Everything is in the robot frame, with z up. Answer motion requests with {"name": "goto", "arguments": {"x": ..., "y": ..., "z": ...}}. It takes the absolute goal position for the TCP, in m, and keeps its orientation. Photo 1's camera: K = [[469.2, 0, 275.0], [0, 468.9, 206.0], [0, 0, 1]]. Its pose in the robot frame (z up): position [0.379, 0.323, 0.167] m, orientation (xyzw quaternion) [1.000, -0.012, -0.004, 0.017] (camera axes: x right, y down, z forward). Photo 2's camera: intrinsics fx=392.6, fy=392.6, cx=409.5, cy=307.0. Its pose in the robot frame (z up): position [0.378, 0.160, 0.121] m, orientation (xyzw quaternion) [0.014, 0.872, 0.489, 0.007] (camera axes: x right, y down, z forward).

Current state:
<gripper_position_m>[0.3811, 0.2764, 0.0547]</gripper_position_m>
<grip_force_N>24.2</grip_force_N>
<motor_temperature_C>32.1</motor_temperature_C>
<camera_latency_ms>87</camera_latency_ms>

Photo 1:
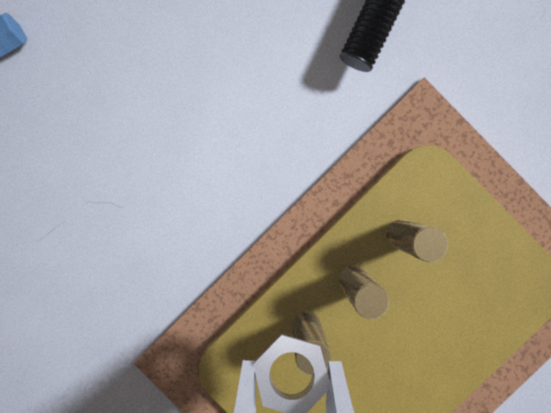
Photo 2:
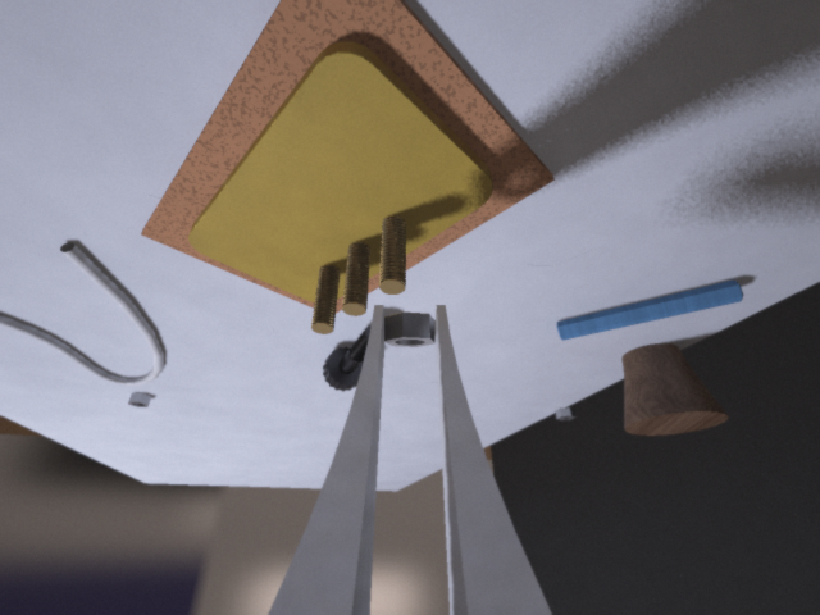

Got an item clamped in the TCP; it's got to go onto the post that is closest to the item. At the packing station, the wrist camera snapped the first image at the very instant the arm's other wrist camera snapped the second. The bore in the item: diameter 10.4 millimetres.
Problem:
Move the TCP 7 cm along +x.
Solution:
{"name": "goto", "arguments": {"x": 0.4511, "y": 0.2764, "z": 0.0547}}
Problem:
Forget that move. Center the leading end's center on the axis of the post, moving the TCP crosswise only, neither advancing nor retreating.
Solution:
{"name": "goto", "arguments": {"x": 0.3874, "y": 0.2751, "z": 0.0547}}
